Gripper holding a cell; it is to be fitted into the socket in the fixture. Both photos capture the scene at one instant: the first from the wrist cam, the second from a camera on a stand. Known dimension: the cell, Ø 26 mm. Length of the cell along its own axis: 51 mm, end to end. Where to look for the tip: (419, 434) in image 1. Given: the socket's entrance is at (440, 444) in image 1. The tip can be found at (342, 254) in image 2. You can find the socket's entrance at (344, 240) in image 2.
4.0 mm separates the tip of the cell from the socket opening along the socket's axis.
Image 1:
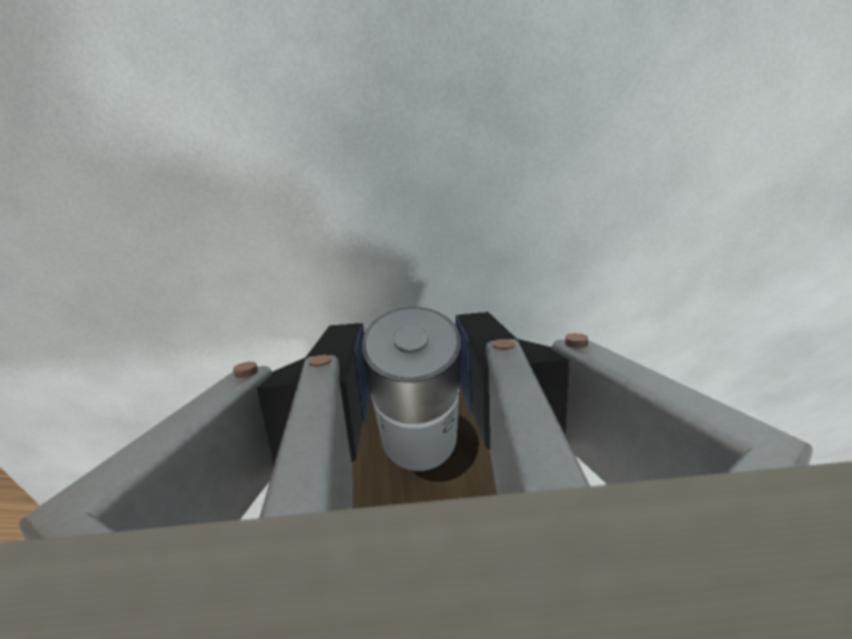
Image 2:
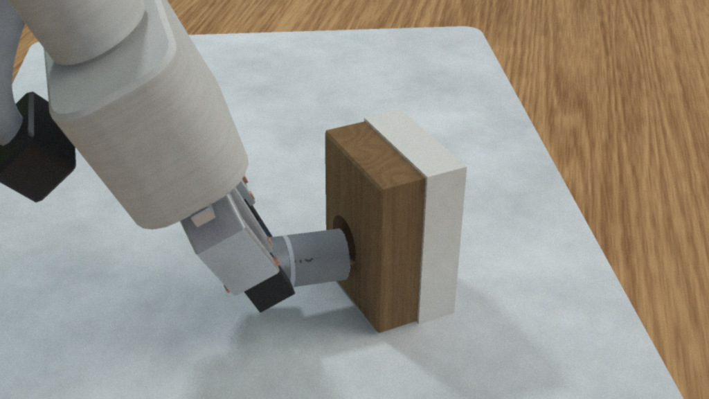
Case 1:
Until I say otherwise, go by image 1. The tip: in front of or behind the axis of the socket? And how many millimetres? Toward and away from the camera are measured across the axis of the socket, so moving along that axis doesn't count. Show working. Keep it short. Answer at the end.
Image 1: tip at (419, 434), socket at (440, 444)
Image 2: tip at (342, 254), socket at (344, 240)
Let g be the gap along the axis, d the offset away from image 1's camera, and s the offset to the right in image 1
s ≈ -5.9 mm
In image 1 it looks 5.3 mm out along the axis: 0.5 g + 0.86 d + 0.03 s = 5.3
In image 2 it looks 2.6 mm out along the axis: 0.93 g + 0.17 d + 0.31 s = 2.6
Solving: g = 4.0 mm, d = 4.0 mm
So: 4.0 mm behind
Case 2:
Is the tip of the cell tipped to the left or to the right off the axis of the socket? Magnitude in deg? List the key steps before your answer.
Tip at (419, 434)
50 mm back along its center line: (411, 340)
If it were straight, that would be at (381, 337)
The difference has a component of 26.6 px to the right
At about 3.83 px/mm, that's 26.6 / 3.83 = 6.9 mm
Its tail end leans asin(6.9 / 50) = 8° that way, so its tip points to the left
So: 8 deg left
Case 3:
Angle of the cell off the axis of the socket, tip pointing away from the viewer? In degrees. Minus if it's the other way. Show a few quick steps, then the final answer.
If it were straight, the cell would be seen about 32° from end-on
It's seen about 28° from end-on
Its tail end leans 32 - 28 = 4° toward the viewer, so its tip points away from the viewer
So: 4
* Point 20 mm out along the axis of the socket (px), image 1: (430, 412)
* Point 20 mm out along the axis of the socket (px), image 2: (308, 250)
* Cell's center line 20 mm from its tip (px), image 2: (304, 259)
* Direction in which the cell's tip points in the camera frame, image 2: [0.95, -0.11, 0.29]
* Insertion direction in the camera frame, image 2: [0.90, -0.24, 0.38]
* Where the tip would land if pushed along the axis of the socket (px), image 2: (349, 252)
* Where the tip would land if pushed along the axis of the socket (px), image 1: (421, 440)
